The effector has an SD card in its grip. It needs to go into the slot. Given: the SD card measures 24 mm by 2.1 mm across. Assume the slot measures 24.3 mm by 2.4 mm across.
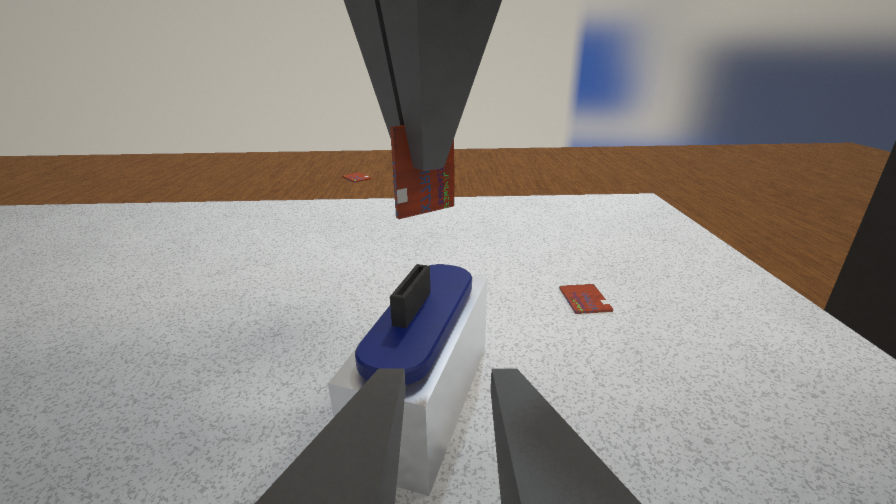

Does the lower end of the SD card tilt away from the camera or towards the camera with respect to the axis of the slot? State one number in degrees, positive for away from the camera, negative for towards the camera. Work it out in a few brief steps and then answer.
If it were straight, the SD card would be seen about 70° from end-on
It's seen about 70° from end-on
Its top leans 70 - 70 = 0°
So: 0

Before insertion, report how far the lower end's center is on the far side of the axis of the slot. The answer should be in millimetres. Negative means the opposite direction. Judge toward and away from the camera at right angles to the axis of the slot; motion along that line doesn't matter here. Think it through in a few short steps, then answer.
Lower end at [426, 212], slot at [410, 279]
Gap along the axis ≈ 29.7 mm
Pushed straight in, it lands at [428, 282]
Its miss has a component of 3.4 px towards the camera
Scale that way ≈ 1.21 px/mm
Offset = 3.4 / 1.21 = 2.8 mm
So: -2.8

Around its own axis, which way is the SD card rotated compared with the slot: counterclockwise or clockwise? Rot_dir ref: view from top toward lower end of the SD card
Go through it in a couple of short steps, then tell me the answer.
Across its lower end, its midline runs from [397, 218] to [452, 205]
Matched to the slot, that would run from [414, 223] to [436, 201]
So it's rolled about 39° clockwise
So: clockwise
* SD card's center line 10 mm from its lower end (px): [425, 186]
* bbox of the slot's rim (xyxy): [396, 265, 424, 294]
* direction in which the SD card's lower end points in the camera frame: [0.01, 0.90, 0.43]
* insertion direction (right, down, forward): [0.01, 0.90, 0.43]
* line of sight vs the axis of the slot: 61 degrees
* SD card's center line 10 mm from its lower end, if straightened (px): [425, 186]
